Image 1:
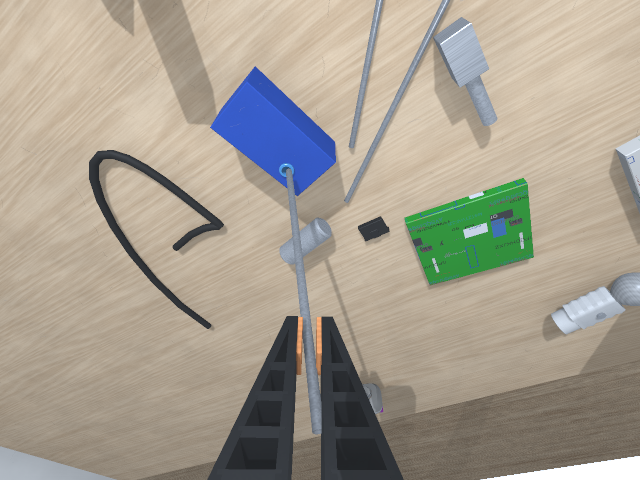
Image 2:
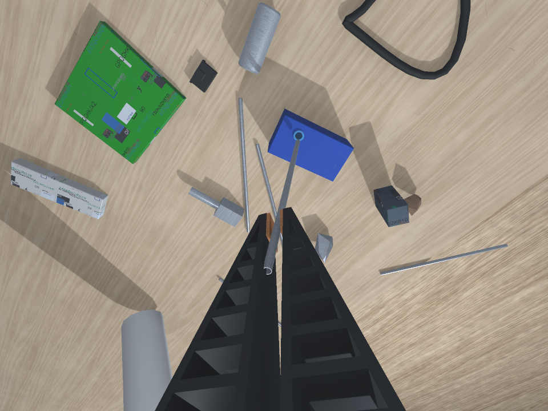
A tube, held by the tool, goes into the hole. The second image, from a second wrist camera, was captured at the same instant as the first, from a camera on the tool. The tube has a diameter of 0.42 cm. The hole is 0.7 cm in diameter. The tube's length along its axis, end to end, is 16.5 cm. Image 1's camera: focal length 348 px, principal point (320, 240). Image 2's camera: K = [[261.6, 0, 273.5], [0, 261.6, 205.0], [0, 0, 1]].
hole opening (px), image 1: (286, 171)
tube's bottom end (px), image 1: (288, 171)
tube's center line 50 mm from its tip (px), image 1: (294, 216)
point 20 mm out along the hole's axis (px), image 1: (283, 186)
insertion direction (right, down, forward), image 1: [0.01, -0.66, 0.75]
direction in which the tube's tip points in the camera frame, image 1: [-0.12, -0.66, 0.74]
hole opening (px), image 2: (298, 135)
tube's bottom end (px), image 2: (297, 141)
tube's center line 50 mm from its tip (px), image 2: (292, 162)
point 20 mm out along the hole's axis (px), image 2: (300, 141)
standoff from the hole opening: 5.9 mm
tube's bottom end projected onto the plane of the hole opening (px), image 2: (297, 139)
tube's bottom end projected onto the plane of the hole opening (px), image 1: (289, 167)

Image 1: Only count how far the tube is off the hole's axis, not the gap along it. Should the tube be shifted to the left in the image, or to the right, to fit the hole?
It should be shifted to the left.

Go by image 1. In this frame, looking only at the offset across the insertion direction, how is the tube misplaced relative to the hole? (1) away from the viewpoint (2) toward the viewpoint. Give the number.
2

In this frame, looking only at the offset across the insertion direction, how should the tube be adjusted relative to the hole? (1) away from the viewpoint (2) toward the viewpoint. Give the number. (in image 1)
1

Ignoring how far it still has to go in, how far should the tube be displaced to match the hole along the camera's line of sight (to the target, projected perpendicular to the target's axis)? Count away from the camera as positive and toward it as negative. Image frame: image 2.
-3.4 mm
